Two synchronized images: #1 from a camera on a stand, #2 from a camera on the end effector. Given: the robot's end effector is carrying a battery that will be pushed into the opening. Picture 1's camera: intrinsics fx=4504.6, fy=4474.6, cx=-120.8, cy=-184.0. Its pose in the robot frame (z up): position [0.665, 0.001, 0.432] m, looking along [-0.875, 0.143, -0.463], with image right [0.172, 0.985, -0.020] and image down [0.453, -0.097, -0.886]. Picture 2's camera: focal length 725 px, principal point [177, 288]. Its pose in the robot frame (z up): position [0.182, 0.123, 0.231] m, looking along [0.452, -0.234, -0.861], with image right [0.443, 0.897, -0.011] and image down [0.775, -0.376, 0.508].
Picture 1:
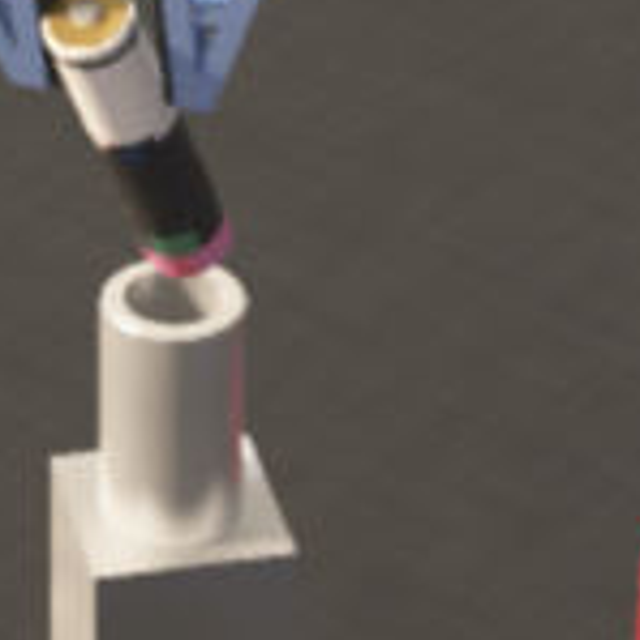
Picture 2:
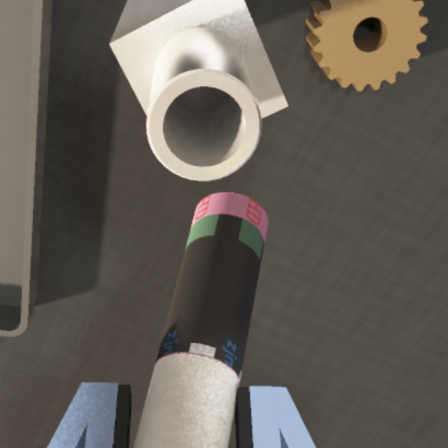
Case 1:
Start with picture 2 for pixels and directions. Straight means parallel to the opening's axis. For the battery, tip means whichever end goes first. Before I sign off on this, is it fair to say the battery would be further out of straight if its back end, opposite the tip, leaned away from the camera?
Yes

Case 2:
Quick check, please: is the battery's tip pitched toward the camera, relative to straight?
Yes

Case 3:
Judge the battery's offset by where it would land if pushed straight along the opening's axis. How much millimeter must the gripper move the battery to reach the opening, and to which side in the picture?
2.8 mm to the left

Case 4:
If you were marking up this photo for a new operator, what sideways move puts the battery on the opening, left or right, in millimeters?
Left, 2.8 mm

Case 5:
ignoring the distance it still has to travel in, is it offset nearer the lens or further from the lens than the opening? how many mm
further from the lens, 9.0 mm

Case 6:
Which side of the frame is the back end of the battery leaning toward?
Left

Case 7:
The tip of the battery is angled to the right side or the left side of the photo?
It is angled to the right side.
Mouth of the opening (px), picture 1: [174, 296]
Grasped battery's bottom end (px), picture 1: [190, 244]
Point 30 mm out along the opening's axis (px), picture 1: [176, 88]
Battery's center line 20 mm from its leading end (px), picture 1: [145, 143]
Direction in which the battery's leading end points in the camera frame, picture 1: [0.31, 0.65, 0.69]
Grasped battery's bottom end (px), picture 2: [231, 216]
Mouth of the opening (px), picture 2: [204, 127]
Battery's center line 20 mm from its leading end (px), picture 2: [206, 330]
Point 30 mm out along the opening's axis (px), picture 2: [209, 208]
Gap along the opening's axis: 13.7 mm
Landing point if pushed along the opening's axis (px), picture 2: [227, 180]
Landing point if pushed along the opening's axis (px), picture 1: [189, 339]
